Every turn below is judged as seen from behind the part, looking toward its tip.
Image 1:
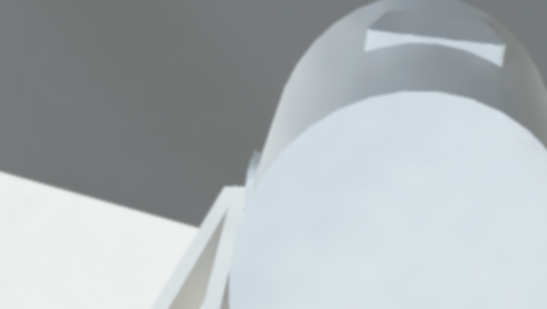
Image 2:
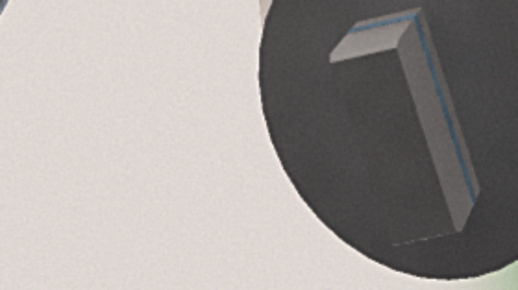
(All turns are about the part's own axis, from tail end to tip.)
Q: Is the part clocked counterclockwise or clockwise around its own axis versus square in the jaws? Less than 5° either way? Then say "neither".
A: clockwise
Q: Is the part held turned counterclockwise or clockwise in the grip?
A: clockwise
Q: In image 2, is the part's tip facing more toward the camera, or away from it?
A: toward
